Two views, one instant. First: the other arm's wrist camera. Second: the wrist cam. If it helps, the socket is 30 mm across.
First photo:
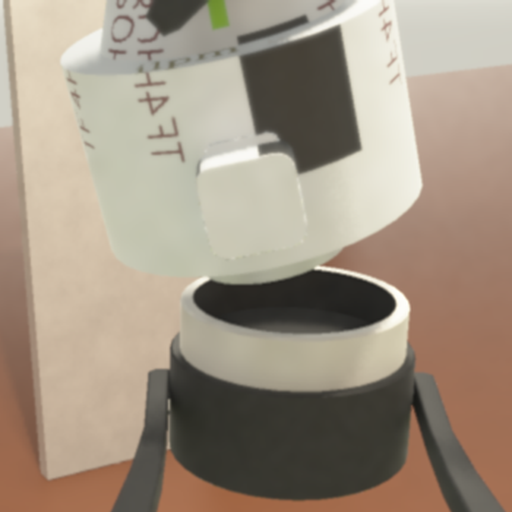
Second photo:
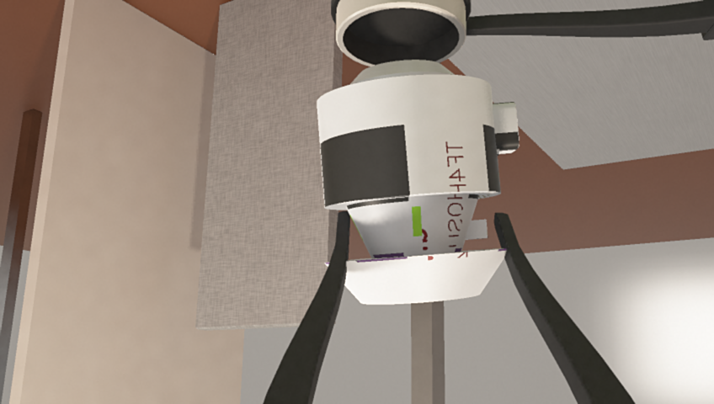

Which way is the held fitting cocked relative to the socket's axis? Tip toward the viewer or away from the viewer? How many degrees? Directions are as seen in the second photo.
Toward, 14 degrees
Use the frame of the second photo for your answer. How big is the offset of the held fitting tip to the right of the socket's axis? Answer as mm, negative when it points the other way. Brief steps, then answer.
Tip at x=401, y=71, socket at x=400, y=40
Gap along the axis ≈ 7.2 mm
Pushed straight in, it lands at x=401, y=46
Its miss has a component of 0.2 px to the right
Scale that way ≈ 3.85 px/mm
Offset = 0.2 / 3.85 = 0.1 mm
Answer: 0.1
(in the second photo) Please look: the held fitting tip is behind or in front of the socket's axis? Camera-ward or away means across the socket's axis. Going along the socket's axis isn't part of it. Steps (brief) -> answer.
The second photo: tip at x=401, y=71, socket at x=400, y=40
The first photo: tip at x=272, y=251, socket at x=294, y=298
Let g be the gap along the axis, d the offset away from the second photo's camera, and s the offset to the right in the second photo
s ≈ 0.1 mm
In the second photo it looks 8.0 mm out along the axis: 0.86 g + 0.5 d = 8.0
In the first photo it looks -3.4 mm across the axis (right is positive): -0.99 d + 0.1 s = -3.4
Solving: g = 7.3 mm, d = 3.4 mm
Answer: Behind
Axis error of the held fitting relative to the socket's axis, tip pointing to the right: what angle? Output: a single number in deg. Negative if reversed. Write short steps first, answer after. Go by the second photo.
Tip at x=401, y=71
50 mm back along its center line: x=417, y=264
If it were straight, that would be at x=402, y=259
The difference has a component of 15.4 px to the right
At about 4.06 px/mm, that's 15.4 / 4.06 = 3.8 mm
Its back end leans asin(3.8 / 50) = 4° that way, so its tip points to the left
Answer: -4
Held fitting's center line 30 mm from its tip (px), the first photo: x=229, y=48
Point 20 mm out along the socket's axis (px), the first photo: x=300, y=164
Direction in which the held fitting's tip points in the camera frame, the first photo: [0.23, 0.88, 0.43]
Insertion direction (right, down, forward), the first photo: [-0.01, 0.93, 0.37]
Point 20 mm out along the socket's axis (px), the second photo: x=401, y=111
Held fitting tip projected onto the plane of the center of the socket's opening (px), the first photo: x=270, y=298
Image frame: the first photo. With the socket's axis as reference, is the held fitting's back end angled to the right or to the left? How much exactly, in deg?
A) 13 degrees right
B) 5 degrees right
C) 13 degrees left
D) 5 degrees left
C
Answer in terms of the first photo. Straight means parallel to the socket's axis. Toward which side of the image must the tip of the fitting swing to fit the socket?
Left
